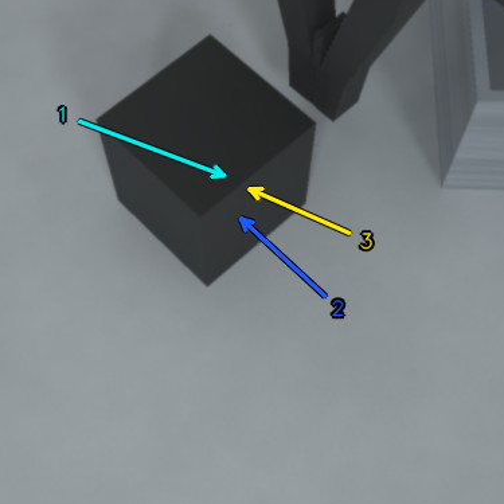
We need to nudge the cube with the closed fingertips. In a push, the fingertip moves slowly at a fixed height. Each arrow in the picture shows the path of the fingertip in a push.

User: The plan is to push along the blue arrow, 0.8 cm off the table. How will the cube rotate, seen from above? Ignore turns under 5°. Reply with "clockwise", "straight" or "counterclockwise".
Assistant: straight
